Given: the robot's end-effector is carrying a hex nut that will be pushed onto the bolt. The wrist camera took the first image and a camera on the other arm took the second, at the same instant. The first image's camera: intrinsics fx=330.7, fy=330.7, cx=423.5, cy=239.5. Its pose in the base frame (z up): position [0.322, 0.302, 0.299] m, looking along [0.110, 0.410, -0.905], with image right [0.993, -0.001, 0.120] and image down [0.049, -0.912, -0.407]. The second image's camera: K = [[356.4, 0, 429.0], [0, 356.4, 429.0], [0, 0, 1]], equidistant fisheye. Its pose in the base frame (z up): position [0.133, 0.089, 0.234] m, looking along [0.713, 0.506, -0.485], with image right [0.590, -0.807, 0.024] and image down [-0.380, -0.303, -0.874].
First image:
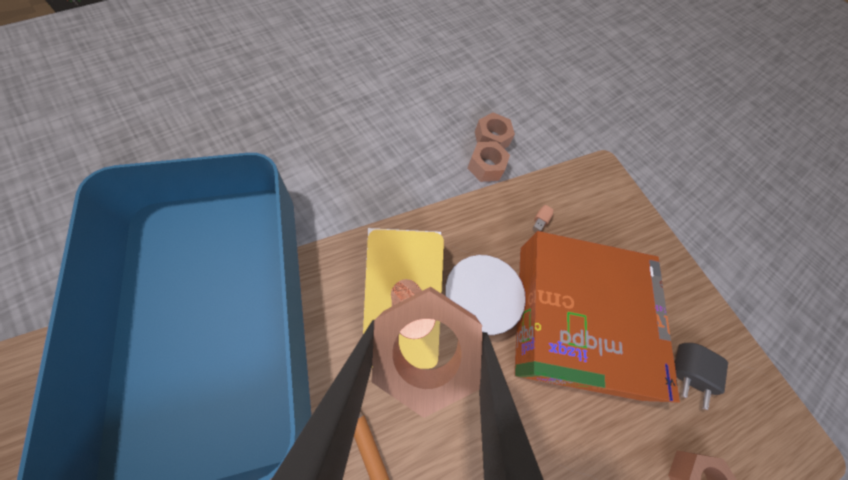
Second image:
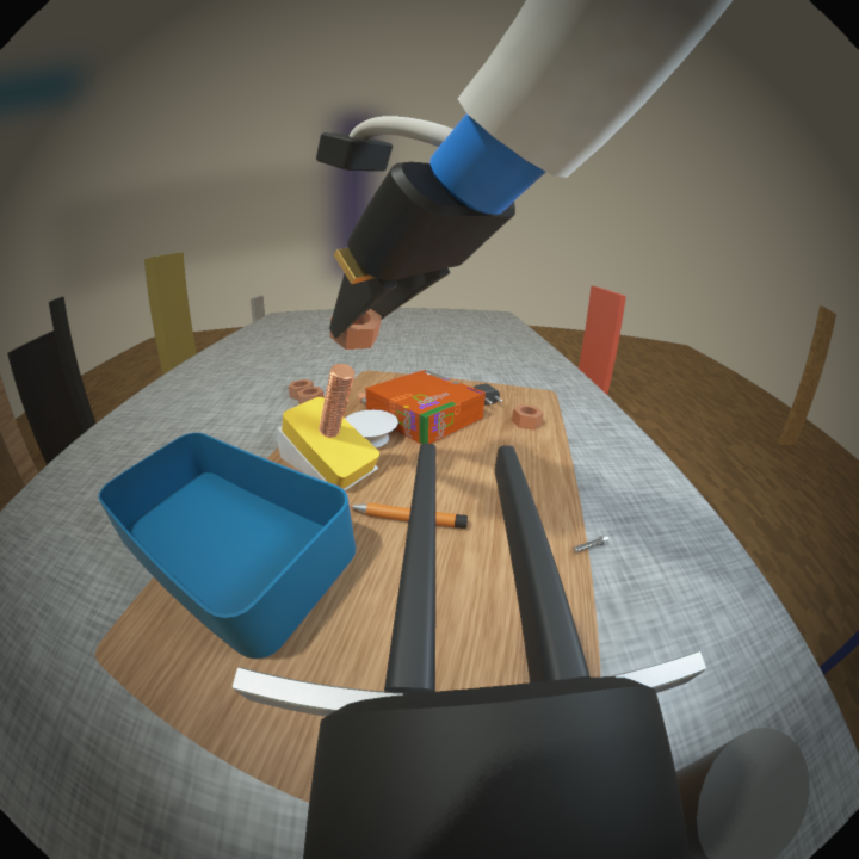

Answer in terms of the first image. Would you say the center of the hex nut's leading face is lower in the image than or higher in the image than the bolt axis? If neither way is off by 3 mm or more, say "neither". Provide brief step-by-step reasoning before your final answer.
Leading end at (428, 339), bolt at (414, 317)
Gap along the axis ≈ 38.5 mm
Pushed straight on, it lands at (419, 318)
Its miss has a component of 0.8 px down in the image
Scale that way ≈ 1.88 px/mm
Offset = 0.8 / 1.88 = 0.4 mm
Answer: neither

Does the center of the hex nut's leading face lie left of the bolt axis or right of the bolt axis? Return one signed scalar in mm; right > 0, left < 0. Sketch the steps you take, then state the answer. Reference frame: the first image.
Leading end at (428, 339), bolt at (414, 317)
Gap along the axis ≈ 38.5 mm
Pushed straight on, it lands at (419, 318)
Its miss has a component of 4.4 px right
Scale that way ≈ 1.87 px/mm
Offset = 4.4 / 1.87 = 2.4 mm
Answer: 2.4

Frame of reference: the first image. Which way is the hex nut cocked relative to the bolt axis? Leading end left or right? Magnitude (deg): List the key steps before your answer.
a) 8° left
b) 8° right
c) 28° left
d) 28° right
Leading end at (428, 339)
20 mm back along its center line: (426, 353)
If it were straight, that would be at (435, 356)
The difference has a component of 8.2 px left
At about 2.78 px/mm, that's 8.2 / 2.78 = 2.9 mm
Its back end leans asin(2.9 / 20) = 8° that way, so its leading end points right
Answer: b
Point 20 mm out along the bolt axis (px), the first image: (418, 327)
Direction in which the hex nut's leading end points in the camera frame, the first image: [0.04, 0.06, 1.00]
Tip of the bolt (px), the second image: (343, 370)
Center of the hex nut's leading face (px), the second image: (354, 336)
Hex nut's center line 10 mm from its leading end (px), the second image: (355, 326)
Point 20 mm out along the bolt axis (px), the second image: (347, 353)
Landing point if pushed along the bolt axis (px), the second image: (345, 370)

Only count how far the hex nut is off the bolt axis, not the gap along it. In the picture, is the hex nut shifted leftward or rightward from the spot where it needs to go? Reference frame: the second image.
It's shifted rightward.

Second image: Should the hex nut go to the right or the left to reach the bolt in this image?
The left
